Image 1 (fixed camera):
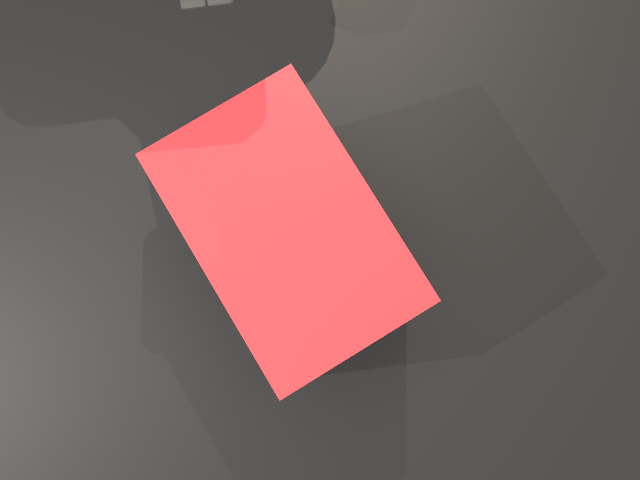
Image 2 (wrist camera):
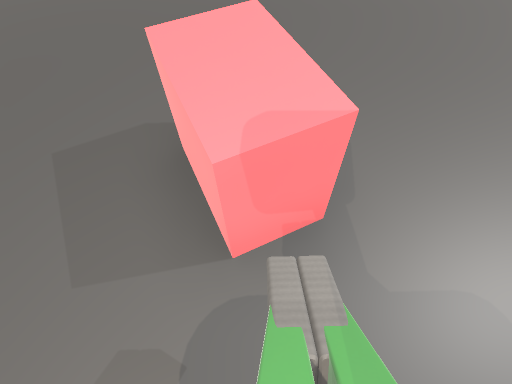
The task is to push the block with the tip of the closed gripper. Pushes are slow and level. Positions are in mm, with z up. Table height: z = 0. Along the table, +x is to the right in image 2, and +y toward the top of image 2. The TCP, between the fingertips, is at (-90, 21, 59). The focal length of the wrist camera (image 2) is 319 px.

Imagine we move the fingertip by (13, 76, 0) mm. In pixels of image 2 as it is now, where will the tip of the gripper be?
(314, 97)

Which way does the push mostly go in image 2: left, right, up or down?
up

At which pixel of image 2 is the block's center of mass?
(244, 133)

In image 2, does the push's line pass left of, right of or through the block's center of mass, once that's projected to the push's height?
Right of it

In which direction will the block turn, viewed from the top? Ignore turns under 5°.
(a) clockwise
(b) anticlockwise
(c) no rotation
b

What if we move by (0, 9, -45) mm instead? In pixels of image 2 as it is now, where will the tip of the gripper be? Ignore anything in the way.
(285, 291)

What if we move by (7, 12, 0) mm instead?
(316, 238)

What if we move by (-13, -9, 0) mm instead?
(247, 313)

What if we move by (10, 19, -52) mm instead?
(305, 273)

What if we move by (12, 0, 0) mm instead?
(338, 279)

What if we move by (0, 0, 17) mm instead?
(301, 257)

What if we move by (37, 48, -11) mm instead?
(380, 165)

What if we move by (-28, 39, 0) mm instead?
(208, 170)
